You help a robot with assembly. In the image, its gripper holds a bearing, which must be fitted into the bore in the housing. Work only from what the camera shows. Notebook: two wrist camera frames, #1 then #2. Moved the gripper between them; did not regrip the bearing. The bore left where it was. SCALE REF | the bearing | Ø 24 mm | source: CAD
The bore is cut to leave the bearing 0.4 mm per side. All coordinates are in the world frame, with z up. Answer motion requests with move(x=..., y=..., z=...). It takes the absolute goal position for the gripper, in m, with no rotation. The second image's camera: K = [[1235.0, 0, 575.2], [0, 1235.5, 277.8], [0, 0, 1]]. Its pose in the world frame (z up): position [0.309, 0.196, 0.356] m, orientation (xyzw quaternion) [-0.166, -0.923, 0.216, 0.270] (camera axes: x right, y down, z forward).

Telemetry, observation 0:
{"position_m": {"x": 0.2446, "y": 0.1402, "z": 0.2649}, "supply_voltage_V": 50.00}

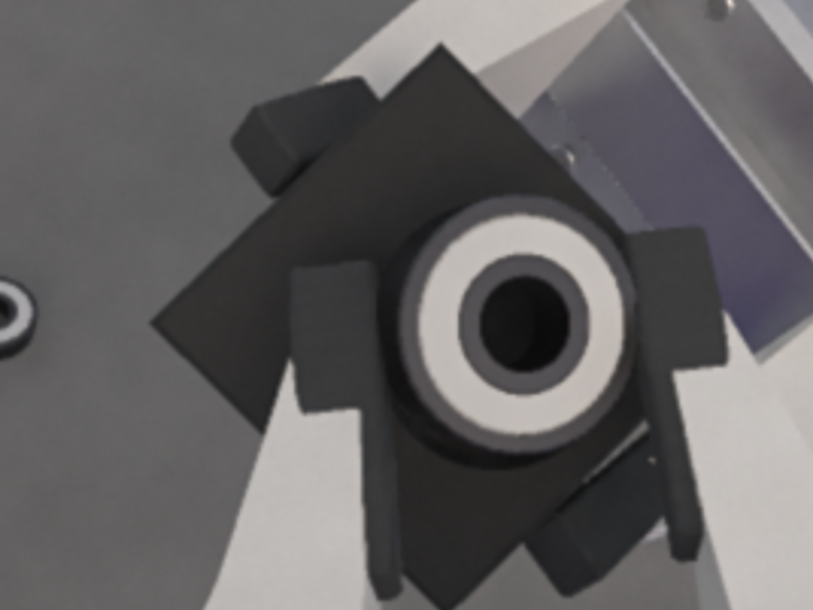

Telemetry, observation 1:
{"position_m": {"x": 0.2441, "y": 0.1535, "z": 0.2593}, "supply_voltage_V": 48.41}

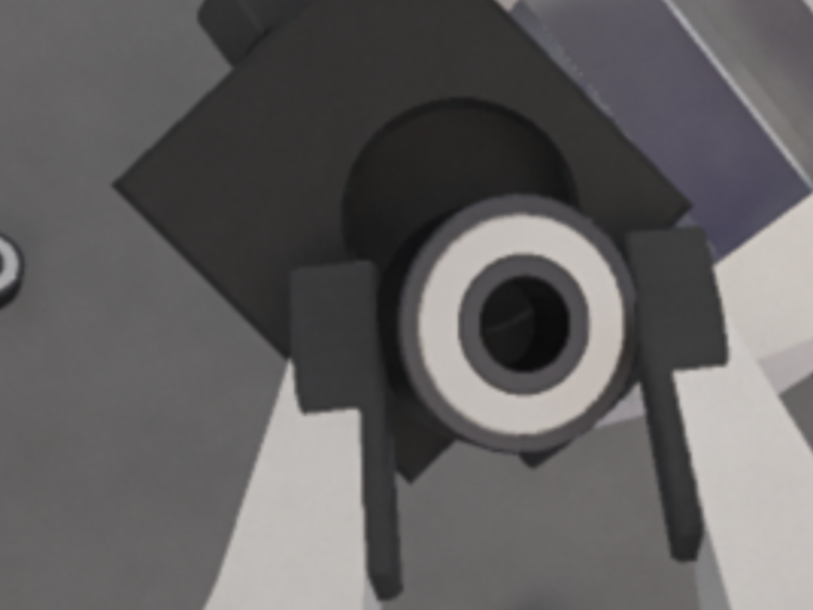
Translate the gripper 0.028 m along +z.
move(x=0.2441, y=0.1535, z=0.2873)
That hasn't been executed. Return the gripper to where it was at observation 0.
move(x=0.2446, y=0.1402, z=0.2649)
